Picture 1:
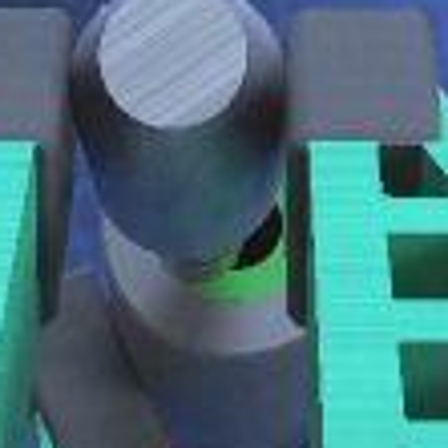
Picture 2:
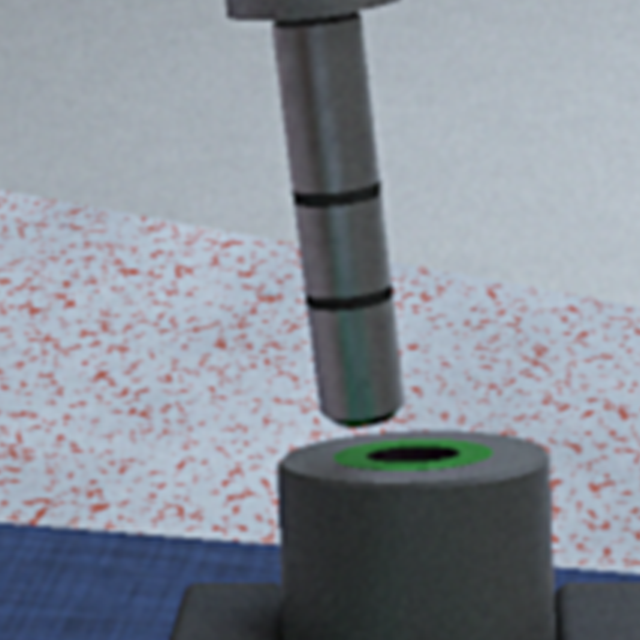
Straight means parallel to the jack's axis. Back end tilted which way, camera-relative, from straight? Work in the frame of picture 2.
Toward the camera.

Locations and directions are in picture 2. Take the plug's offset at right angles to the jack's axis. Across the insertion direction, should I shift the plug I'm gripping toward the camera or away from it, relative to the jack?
I should shift it away from the camera.

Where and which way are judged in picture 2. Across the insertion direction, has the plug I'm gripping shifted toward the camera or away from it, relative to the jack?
It has shifted toward the camera.

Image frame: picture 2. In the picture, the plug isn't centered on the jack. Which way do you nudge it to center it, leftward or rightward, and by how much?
Rightward, 3 mm

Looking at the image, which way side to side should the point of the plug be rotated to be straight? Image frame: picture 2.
Left

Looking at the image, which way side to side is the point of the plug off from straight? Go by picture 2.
Right

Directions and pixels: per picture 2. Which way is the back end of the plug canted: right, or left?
It's canted left.
